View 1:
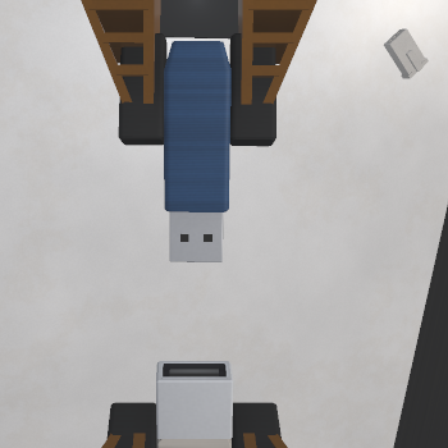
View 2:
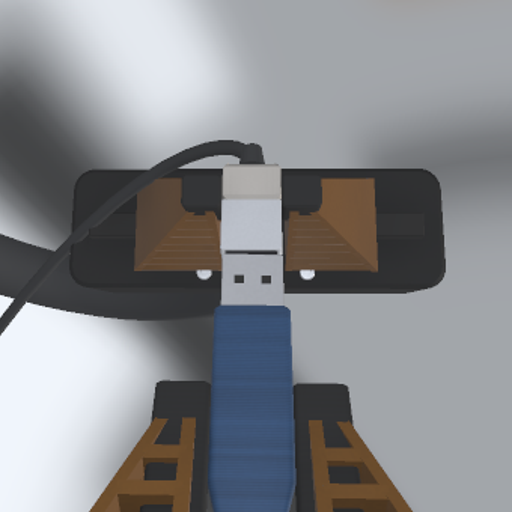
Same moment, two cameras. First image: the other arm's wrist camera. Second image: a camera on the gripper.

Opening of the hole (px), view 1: (194, 370)
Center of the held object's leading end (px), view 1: (196, 259)
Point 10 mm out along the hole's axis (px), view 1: (194, 324)
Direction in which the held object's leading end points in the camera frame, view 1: [0.00, 0.98, 0.18]
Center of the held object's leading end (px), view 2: (252, 259)
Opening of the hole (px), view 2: (251, 254)
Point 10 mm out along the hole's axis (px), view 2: (251, 294)
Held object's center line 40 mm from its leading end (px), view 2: (251, 471)
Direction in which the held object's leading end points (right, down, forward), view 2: [0.02, -0.78, 0.63]
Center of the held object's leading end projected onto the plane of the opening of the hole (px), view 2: (252, 205)
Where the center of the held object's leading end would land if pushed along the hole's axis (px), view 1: (195, 307)
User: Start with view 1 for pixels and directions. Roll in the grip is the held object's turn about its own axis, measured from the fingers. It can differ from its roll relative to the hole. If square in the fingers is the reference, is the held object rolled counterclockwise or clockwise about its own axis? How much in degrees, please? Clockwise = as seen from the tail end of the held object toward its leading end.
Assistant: 0 degrees
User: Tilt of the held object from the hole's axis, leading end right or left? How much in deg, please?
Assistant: 0 degrees
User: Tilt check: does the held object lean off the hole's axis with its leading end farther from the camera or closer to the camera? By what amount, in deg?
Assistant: Closer, 7 degrees
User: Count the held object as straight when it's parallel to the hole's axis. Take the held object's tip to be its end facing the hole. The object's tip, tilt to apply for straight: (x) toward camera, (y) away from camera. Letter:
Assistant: y
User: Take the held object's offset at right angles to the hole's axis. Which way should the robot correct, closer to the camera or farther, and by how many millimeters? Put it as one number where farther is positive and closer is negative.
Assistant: -26.2 mm
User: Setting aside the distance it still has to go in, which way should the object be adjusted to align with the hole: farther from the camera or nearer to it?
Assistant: Nearer
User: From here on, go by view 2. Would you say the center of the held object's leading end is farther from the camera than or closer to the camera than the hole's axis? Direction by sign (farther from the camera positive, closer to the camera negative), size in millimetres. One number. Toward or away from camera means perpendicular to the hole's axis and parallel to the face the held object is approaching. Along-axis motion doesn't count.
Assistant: -26.2
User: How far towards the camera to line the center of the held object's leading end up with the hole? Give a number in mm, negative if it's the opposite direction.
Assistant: -26.2
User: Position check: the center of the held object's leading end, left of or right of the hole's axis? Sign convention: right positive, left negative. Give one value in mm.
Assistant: 0.2
